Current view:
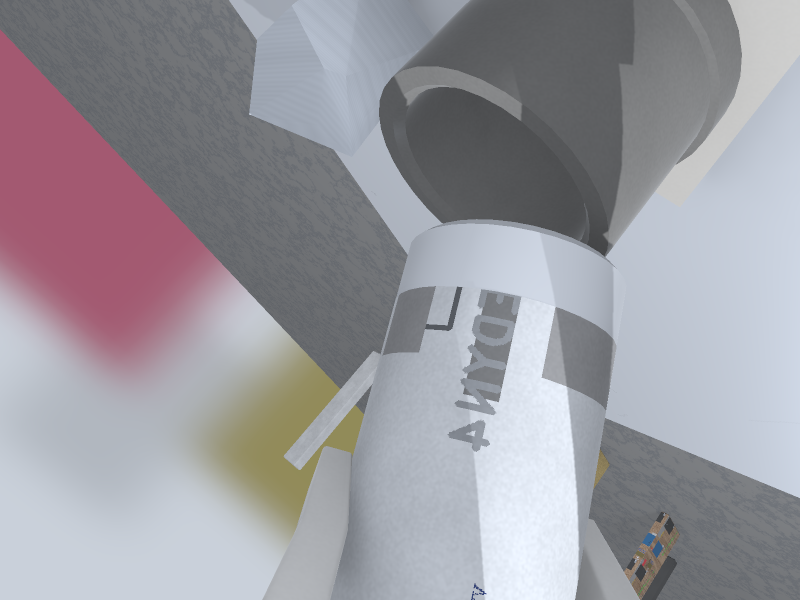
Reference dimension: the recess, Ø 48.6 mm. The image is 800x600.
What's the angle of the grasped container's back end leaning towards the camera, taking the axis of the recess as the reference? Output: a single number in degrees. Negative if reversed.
0

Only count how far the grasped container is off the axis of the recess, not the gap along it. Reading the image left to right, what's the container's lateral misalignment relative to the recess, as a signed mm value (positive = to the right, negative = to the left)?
+16.8 mm

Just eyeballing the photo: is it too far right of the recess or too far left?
It's too far right.

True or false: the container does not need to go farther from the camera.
True

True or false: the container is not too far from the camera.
False

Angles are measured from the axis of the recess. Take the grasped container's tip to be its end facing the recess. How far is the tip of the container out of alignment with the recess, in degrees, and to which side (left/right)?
25 degrees, left

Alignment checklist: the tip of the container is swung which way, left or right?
left

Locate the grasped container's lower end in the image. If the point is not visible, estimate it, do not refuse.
(515, 265)

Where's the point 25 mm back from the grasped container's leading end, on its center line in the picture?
(491, 373)

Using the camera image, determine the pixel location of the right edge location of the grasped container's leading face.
(606, 293)

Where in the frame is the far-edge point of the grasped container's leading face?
(487, 290)

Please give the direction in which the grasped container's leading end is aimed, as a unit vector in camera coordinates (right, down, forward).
[0.25, -0.93, 0.28]

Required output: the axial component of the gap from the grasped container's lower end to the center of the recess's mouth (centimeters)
0.92

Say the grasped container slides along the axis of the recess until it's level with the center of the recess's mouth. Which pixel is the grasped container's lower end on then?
(539, 236)
